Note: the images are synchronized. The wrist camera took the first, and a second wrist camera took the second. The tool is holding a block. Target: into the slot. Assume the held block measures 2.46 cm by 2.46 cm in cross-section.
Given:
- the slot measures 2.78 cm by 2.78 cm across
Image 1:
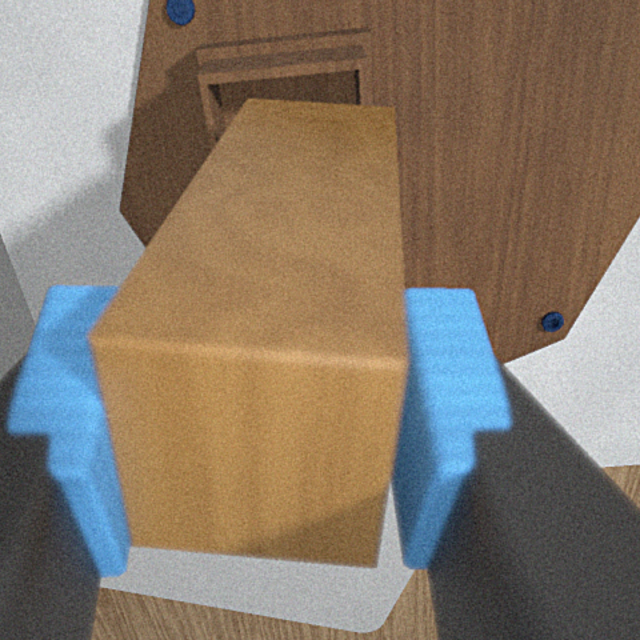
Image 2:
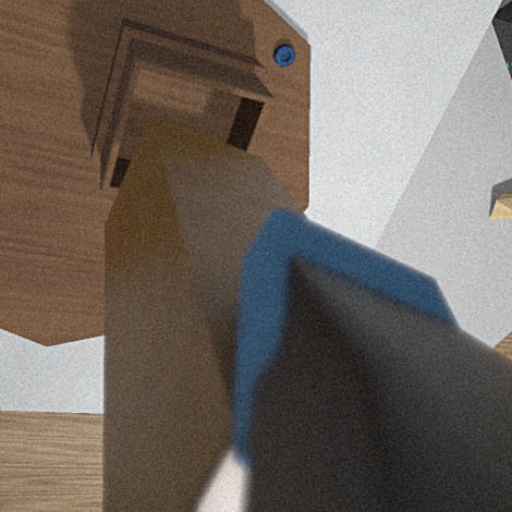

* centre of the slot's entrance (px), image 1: [290, 155]
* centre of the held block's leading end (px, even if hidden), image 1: [318, 175]
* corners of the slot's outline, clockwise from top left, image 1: [206, 84], [359, 69], [366, 219], [231, 231]
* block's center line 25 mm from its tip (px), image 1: [305, 231]
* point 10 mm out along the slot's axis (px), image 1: [289, 171]
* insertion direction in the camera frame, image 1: [-0.01, -0.58, 0.81]
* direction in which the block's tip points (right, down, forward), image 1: [0.08, -0.61, 0.79]
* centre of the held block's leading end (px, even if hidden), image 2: [184, 189]
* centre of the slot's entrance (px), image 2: [186, 144]
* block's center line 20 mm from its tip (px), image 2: [199, 234]
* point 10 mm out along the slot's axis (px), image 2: [193, 164]
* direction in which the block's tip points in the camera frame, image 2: [-0.25, -0.38, 0.89]
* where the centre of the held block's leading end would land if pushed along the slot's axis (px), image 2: [177, 164]
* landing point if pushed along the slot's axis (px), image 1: [317, 157]
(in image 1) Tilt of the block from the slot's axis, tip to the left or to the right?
right
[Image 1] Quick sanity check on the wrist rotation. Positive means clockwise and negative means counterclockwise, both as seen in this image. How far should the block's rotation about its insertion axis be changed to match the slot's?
-7°
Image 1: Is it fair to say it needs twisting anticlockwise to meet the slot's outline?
Yes
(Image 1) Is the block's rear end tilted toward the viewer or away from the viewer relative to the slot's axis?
away
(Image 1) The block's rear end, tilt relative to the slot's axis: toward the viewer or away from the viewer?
away
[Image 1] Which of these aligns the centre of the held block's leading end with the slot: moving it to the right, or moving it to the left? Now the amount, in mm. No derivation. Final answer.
left, 5.1 mm
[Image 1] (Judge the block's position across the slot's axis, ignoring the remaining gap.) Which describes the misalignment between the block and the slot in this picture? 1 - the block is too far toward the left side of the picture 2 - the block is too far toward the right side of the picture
2
